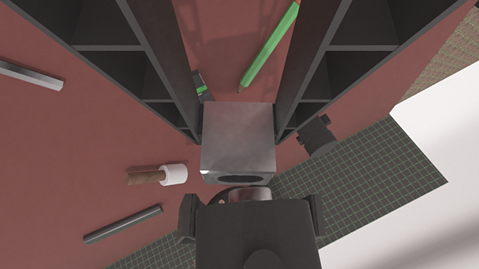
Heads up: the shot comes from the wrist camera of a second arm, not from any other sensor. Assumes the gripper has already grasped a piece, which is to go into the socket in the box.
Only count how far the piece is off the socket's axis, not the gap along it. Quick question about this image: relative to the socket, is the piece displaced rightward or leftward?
It's displaced rightward.
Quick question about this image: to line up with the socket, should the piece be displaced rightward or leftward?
It should be displaced leftward.
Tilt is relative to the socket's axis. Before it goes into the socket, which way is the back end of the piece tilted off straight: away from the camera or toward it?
The back end is tilted 5° toward the camera.
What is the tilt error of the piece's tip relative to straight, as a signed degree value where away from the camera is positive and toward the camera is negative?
+5°
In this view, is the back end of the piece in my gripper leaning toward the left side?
No
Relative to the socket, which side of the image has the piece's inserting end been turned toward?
Left
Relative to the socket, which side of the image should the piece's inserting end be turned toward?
Right
